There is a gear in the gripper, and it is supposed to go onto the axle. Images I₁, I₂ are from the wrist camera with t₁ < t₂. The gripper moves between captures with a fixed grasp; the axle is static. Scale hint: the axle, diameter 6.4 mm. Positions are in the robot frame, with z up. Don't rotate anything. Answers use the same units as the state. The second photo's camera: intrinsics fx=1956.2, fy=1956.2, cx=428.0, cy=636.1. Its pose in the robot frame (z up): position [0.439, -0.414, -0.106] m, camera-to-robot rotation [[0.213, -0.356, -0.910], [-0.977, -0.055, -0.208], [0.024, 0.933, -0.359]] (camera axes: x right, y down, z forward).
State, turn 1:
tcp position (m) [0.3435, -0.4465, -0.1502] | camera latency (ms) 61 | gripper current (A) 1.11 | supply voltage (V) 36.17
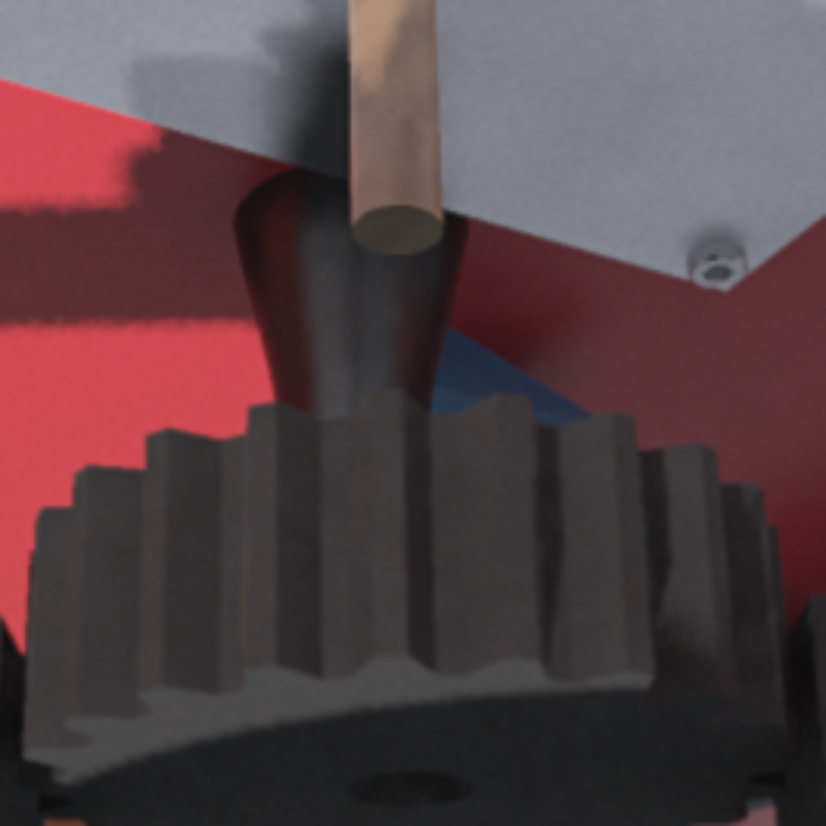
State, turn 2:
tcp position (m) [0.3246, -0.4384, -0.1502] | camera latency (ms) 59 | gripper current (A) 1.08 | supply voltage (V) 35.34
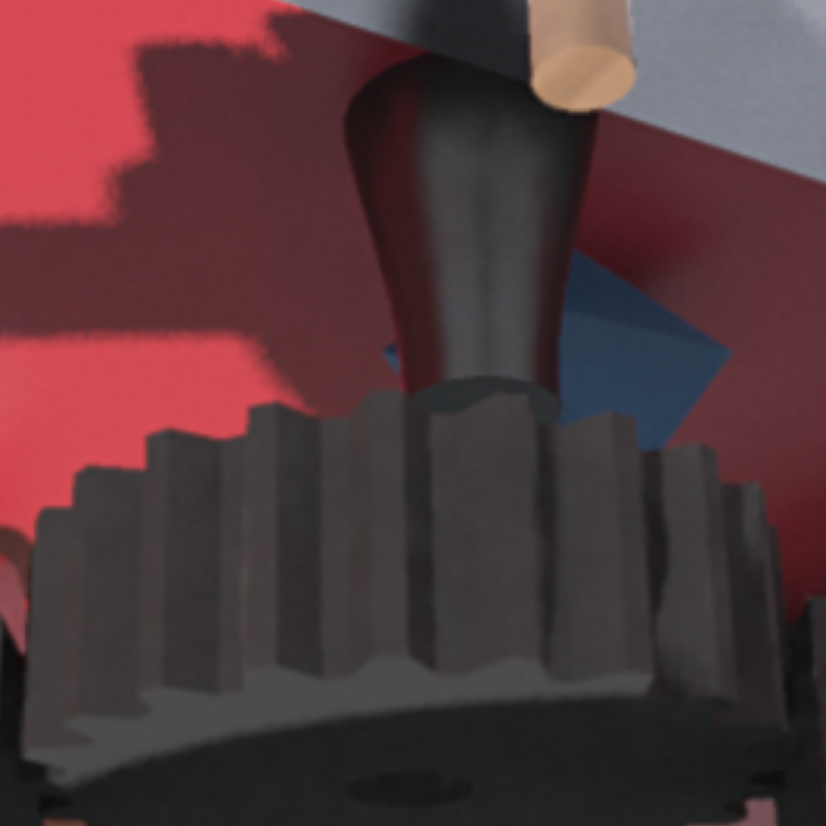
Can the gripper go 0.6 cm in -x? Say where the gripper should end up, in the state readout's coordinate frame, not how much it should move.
[0.3186, -0.4384, -0.1502]

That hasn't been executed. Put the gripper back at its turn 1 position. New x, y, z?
[0.3435, -0.4465, -0.1502]
